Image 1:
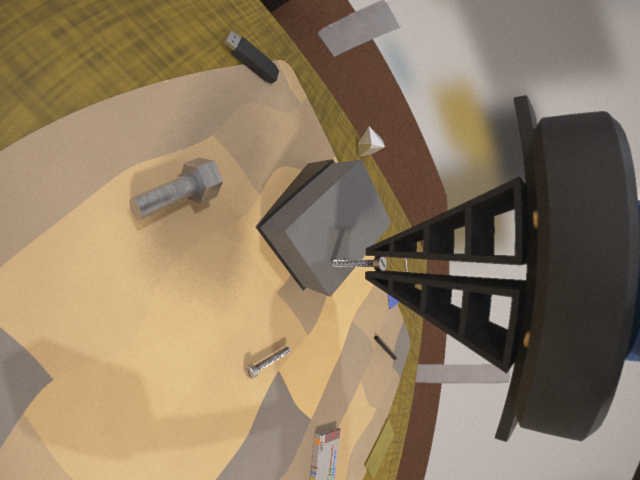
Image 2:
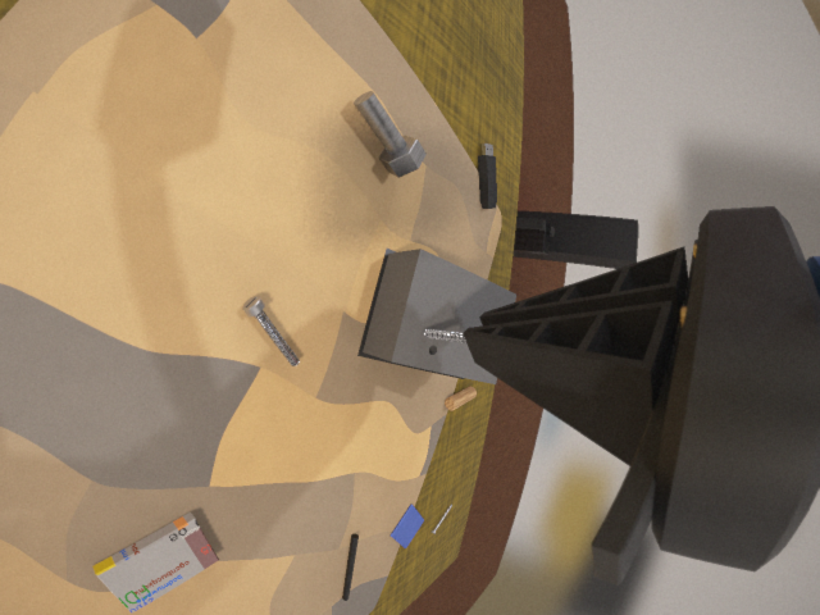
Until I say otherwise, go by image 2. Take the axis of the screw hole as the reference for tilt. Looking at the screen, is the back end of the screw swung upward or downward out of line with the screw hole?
upward
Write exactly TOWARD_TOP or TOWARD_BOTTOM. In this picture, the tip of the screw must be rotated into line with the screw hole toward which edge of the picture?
TOWARD_TOP
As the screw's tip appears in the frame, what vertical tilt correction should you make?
Tip tilted up
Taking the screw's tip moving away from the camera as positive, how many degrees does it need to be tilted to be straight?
10°
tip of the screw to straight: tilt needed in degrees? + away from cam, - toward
+10°
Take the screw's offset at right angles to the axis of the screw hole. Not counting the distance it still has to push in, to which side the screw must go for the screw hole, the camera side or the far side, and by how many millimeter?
To the far side, 6.7 mm.
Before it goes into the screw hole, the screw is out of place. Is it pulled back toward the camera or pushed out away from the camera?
Pulled back
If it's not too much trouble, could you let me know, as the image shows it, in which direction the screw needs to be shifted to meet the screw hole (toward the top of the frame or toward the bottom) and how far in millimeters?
Toward the bottom of the frame, 6.7 mm
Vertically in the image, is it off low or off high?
High
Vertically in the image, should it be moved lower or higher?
Lower
